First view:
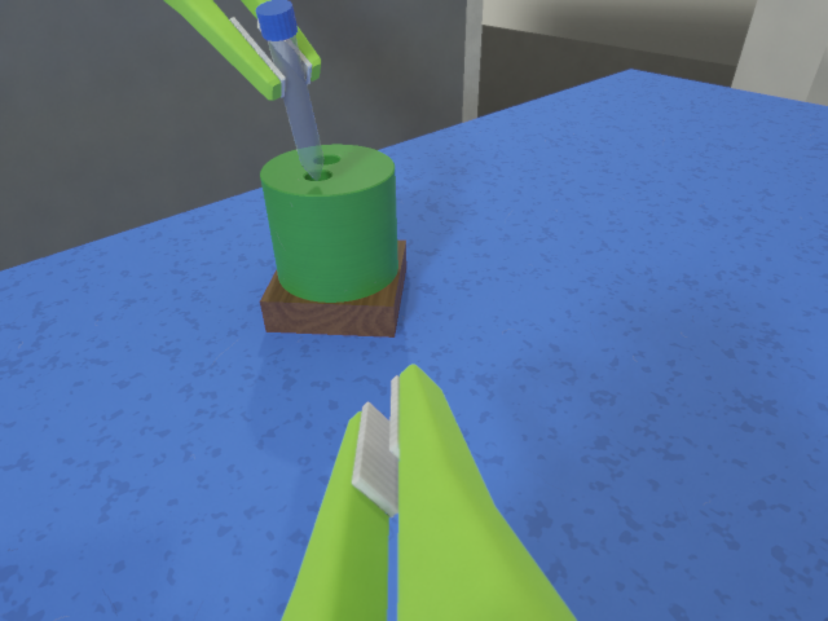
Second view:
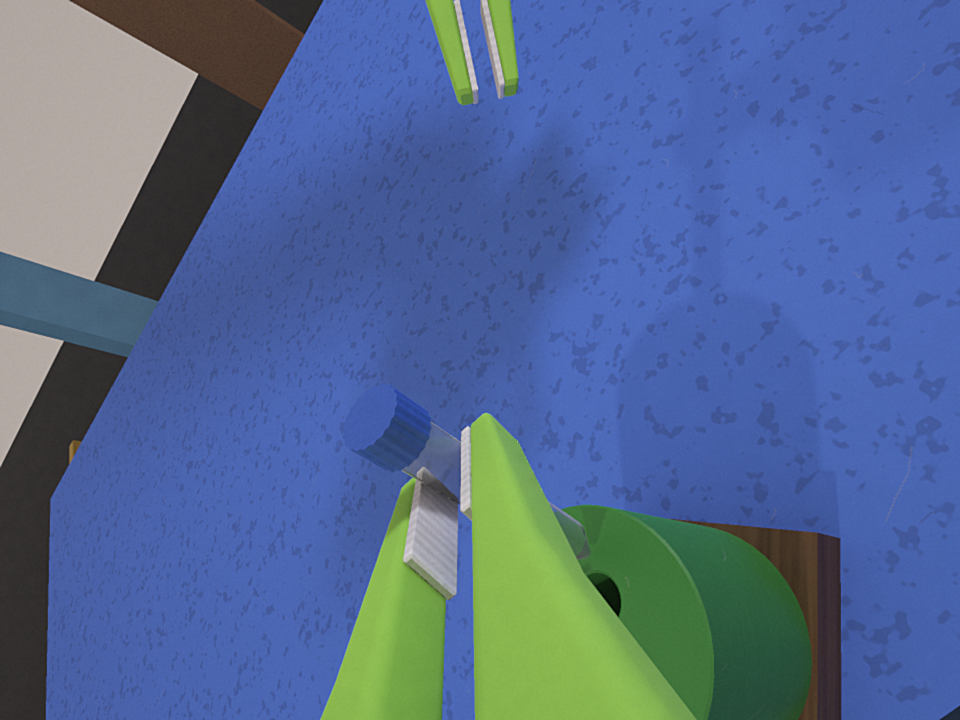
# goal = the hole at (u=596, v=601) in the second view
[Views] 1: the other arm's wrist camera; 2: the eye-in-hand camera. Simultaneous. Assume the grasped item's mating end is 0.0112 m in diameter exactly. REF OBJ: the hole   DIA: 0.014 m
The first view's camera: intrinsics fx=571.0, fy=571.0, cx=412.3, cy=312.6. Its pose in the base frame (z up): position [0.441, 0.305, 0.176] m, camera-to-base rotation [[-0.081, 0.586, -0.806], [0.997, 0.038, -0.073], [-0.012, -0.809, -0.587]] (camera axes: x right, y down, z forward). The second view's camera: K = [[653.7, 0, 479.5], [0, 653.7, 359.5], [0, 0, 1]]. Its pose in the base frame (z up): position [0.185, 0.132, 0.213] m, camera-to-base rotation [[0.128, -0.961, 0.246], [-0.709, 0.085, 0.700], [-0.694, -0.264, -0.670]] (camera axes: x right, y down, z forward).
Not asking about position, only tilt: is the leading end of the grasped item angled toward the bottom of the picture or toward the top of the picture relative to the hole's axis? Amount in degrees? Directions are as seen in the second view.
14° down
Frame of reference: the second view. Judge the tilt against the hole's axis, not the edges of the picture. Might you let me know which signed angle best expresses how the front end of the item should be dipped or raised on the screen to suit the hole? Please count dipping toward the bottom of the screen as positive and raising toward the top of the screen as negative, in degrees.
-14°
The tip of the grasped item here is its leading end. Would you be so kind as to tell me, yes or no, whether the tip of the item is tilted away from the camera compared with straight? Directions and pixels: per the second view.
Yes
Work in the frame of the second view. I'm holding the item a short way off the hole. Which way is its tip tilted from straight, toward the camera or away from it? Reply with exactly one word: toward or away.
away
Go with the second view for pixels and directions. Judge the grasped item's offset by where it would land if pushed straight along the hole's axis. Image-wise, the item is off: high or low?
High
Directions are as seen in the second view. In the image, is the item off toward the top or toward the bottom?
Top
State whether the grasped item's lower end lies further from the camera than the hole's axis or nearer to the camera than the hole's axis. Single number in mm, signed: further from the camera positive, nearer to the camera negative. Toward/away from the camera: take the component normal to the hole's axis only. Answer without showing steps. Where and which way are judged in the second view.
+1.3
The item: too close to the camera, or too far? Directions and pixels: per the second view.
Too far
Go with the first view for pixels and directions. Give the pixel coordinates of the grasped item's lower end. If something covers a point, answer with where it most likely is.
(316, 178)
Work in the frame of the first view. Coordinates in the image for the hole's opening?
(318, 175)
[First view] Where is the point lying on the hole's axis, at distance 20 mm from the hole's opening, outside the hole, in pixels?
(313, 135)
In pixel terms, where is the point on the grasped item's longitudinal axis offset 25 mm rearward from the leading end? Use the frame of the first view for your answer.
(305, 133)
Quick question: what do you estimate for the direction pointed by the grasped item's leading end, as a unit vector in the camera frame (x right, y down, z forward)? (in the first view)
[0.08, 0.64, 0.77]
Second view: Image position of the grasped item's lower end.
(586, 552)
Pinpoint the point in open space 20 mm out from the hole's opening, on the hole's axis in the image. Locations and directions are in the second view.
(547, 599)
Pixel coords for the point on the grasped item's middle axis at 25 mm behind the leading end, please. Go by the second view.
(532, 519)
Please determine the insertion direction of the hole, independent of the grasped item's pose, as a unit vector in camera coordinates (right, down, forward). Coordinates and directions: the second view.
[0.69, 0.26, 0.67]
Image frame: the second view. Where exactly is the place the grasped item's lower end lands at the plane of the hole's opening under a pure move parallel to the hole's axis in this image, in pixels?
(592, 553)
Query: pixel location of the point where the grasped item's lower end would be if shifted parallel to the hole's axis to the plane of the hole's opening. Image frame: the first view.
(317, 184)
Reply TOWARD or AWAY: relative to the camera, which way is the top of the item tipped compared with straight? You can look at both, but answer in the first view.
TOWARD
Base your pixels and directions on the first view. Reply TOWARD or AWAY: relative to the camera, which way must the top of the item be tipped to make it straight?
AWAY
